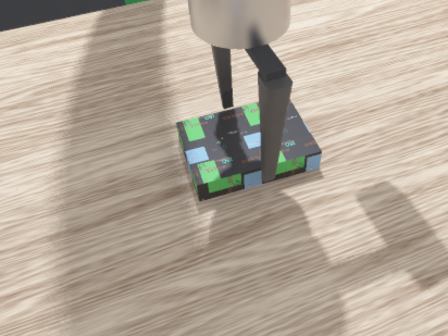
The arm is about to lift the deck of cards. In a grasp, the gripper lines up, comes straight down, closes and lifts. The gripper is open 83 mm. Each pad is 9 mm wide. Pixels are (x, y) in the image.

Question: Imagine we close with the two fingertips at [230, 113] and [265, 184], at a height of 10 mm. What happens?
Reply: It's held firmly, and lifts cleanly.
